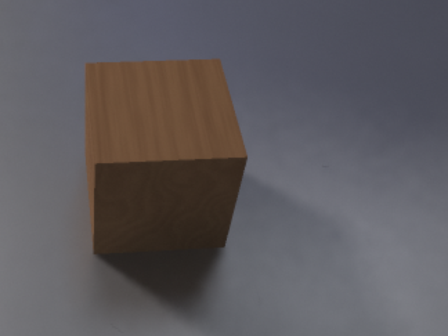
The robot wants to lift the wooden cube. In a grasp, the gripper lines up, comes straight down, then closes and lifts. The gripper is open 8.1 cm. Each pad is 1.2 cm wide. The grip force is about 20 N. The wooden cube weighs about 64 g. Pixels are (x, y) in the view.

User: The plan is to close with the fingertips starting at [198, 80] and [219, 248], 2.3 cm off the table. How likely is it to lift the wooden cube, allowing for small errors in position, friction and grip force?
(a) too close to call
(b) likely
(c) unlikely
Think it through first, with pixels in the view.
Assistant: Way in: clear.
The fingers overlap it by 2.4 cm from their tips.
Width at the pads: 4.7 cm
Once gripped, the pads press on it head-on.
Weight: about 64 g
Center of mass: [156, 156], 2.1 cm horizontally from the middle of where it's gripped
The pads can hold that.
Answer: b
